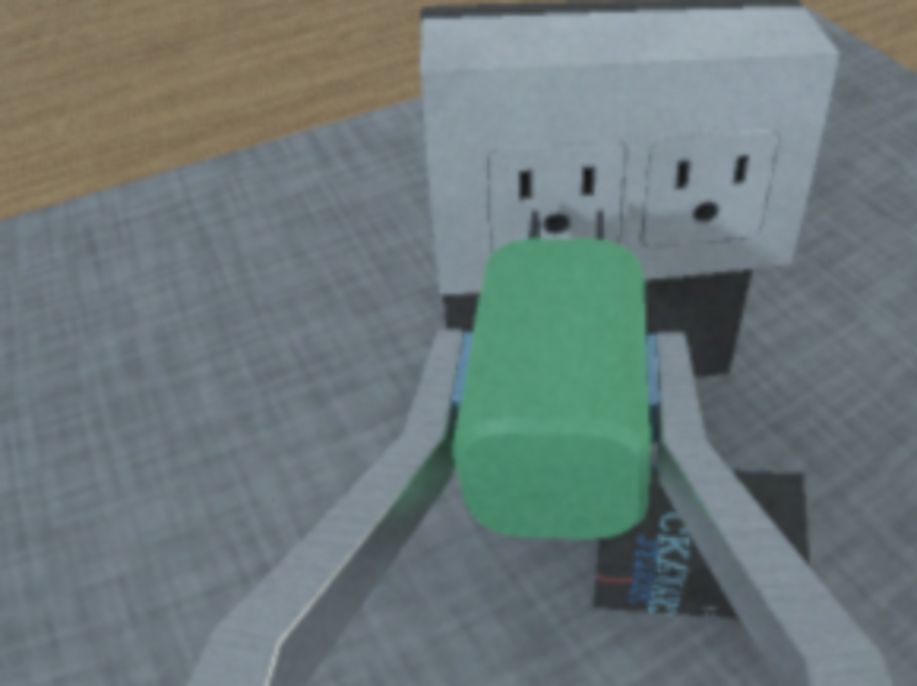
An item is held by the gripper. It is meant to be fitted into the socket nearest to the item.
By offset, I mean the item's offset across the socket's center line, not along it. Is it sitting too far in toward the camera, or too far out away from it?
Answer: Too far out away from it
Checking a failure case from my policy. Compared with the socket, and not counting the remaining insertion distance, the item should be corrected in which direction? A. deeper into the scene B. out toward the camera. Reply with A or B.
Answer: B
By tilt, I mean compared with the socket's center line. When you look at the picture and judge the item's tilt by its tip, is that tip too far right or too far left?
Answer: The tip is too far right.
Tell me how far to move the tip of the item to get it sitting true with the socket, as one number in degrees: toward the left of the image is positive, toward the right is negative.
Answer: 10°
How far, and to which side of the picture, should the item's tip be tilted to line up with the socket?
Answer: 10° to the left
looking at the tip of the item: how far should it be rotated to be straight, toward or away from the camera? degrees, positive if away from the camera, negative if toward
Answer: -6°
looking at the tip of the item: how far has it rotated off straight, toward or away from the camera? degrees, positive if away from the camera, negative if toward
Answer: +6°
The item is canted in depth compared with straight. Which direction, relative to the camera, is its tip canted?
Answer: Away from the camera
